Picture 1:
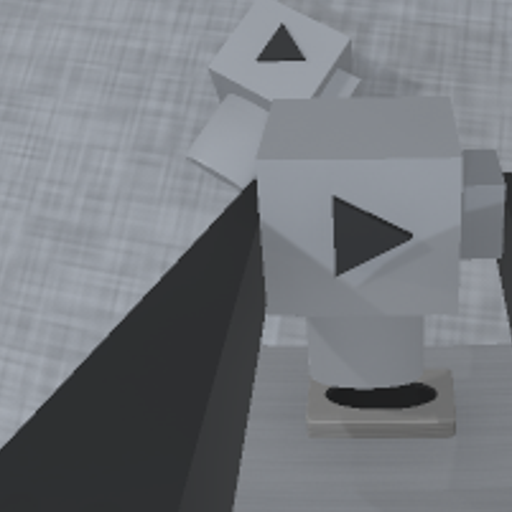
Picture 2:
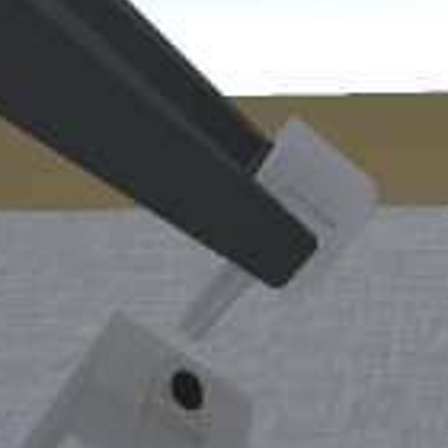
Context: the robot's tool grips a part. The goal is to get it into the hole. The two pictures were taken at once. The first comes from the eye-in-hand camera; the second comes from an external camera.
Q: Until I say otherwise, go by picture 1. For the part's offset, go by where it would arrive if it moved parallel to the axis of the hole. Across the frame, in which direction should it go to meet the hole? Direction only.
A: right
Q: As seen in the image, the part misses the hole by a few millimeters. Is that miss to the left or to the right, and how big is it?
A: To the left, 3 mm
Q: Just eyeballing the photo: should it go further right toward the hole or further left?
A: It should go further right.
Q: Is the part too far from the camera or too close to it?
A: Too close to the camera, by 7 mm.
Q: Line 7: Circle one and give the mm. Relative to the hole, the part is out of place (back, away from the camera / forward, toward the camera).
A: Forward, toward the camera, 7 mm
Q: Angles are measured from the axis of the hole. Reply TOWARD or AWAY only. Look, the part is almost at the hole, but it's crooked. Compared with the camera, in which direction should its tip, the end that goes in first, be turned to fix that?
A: AWAY
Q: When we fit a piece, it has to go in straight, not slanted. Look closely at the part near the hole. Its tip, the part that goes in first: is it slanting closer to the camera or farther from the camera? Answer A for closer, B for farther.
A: A
